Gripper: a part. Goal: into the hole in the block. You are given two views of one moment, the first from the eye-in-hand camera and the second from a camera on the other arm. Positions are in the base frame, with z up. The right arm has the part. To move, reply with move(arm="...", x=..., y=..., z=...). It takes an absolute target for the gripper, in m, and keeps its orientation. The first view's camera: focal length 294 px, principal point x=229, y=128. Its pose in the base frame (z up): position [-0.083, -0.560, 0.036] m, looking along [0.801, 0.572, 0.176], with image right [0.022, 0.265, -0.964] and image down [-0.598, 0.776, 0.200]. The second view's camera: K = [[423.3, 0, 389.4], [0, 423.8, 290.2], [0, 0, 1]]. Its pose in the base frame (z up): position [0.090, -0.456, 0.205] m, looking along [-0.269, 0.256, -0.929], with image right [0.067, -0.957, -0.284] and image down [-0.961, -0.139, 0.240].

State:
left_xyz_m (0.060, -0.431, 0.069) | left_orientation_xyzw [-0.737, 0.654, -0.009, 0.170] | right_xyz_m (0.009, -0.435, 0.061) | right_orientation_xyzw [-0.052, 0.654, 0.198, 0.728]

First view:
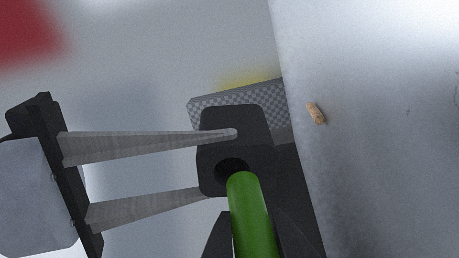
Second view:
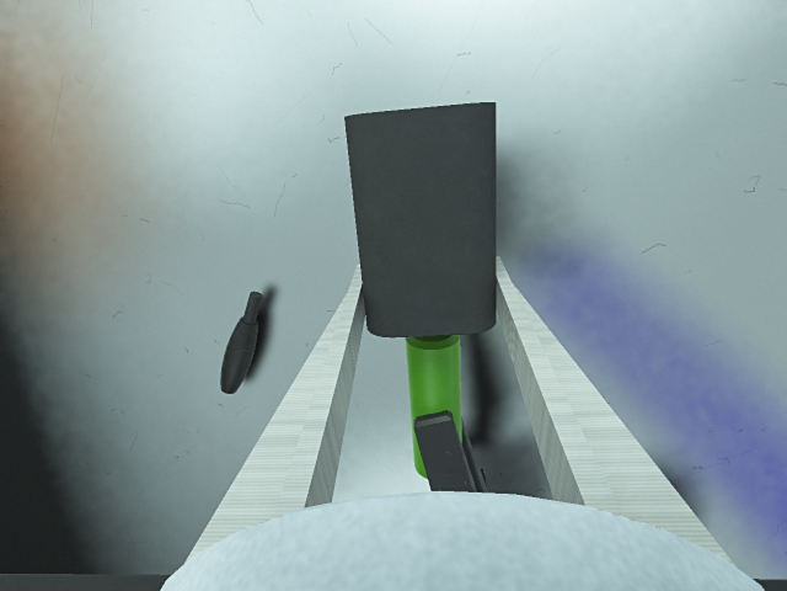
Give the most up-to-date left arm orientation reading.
[-0.737, 0.654, -0.009, 0.170]
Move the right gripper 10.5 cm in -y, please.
move(arm="right", x=0.009, y=-0.540, z=0.061)
